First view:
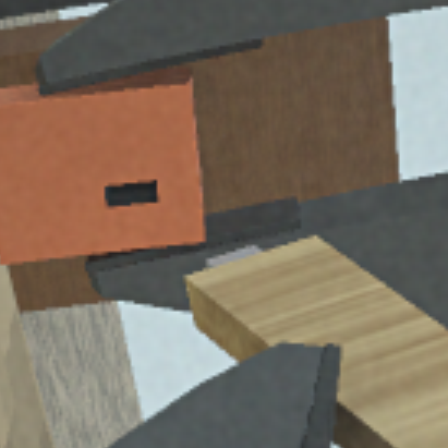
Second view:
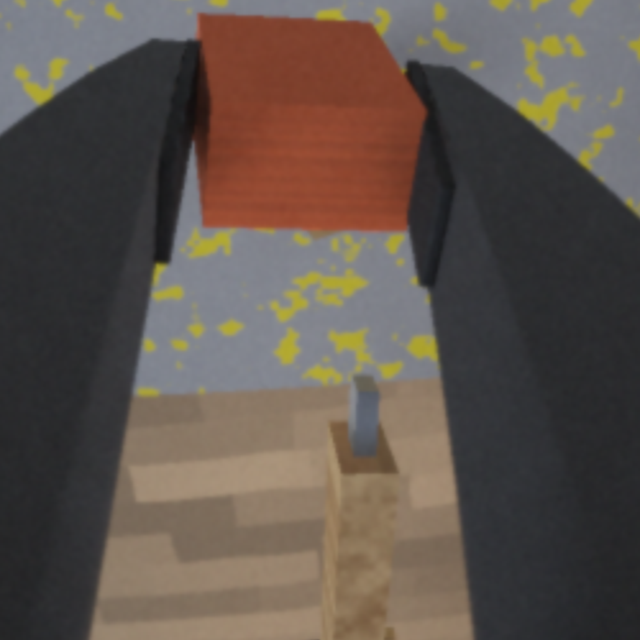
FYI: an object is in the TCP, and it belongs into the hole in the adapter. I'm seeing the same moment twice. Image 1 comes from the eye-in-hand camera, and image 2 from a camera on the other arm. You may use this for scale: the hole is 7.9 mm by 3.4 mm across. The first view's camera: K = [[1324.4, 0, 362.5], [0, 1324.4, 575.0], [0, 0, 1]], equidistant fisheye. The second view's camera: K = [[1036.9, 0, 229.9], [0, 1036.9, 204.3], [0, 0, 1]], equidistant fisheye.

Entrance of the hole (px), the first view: [131, 194]
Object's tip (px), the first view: [231, 261]
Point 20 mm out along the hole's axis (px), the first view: [124, 232]
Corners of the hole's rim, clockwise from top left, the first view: [103, 186], [156, 180], [158, 202], [106, 207]
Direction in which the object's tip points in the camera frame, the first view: [-0.45, -0.48, 0.75]
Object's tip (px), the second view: [365, 382]
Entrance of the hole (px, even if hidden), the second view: [322, 190]
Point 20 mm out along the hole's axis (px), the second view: [305, 319]
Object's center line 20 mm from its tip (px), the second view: [357, 523]
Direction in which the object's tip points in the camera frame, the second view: [0.01, -0.99, -0.15]
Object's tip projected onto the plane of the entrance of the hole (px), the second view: [388, 248]
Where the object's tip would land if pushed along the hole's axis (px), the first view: [227, 221]

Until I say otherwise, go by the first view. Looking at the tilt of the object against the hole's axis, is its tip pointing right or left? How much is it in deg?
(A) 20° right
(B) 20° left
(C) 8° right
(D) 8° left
B

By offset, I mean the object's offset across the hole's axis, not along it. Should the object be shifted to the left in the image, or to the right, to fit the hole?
It should be shifted to the left.

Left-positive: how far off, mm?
-15 mm

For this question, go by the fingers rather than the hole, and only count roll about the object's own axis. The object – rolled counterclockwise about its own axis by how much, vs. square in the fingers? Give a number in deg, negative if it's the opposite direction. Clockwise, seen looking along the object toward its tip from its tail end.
15

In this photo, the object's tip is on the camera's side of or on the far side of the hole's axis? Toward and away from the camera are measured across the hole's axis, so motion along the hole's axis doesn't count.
Far side

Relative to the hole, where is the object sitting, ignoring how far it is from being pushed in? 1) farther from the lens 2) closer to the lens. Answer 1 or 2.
1

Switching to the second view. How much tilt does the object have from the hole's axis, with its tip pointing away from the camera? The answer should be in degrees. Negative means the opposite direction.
19

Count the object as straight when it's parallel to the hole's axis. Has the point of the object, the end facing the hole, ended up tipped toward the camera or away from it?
Away from it
